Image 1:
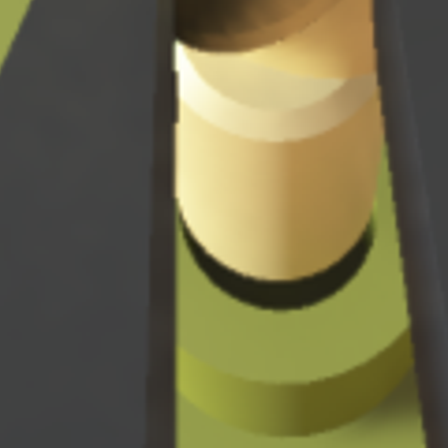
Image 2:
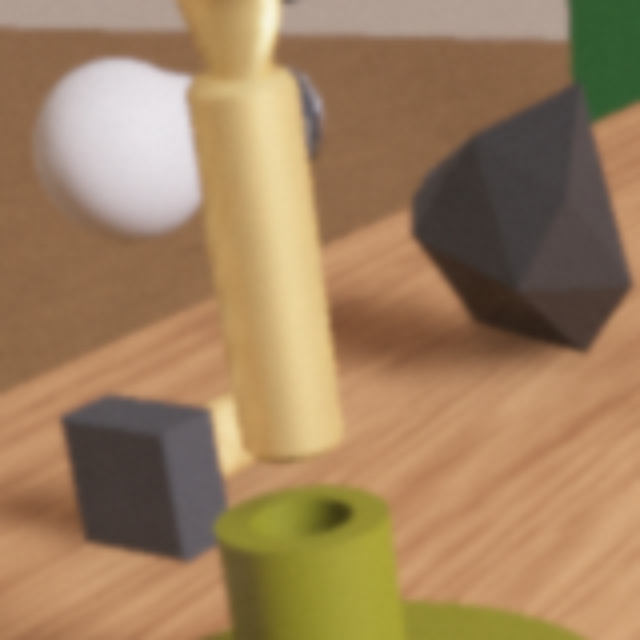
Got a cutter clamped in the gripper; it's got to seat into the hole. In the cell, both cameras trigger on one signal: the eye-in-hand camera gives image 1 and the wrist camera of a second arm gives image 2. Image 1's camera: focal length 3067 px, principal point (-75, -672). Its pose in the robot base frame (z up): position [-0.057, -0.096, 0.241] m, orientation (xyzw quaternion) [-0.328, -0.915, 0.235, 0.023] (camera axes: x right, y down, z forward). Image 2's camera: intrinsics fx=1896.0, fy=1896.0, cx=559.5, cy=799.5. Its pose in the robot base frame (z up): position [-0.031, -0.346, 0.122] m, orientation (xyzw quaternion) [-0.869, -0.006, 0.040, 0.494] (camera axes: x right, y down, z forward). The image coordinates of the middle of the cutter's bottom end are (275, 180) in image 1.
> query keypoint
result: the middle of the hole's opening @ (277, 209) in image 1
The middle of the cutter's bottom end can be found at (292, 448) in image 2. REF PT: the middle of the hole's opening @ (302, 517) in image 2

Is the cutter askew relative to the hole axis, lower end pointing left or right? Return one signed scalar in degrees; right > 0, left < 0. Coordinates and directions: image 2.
0
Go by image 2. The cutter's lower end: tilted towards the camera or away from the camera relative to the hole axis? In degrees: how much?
0 deg
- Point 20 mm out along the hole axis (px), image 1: (274, 145)
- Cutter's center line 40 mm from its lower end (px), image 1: (272, 27)
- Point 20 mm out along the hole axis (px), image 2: (280, 360)
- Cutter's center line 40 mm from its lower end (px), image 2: (242, 107)
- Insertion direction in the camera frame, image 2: [0.06, 0.86, 0.51]
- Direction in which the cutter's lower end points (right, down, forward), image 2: [0.07, 0.86, 0.51]
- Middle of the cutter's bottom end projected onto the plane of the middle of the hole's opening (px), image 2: (302, 517)
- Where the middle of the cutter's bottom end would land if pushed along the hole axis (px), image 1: (276, 207)
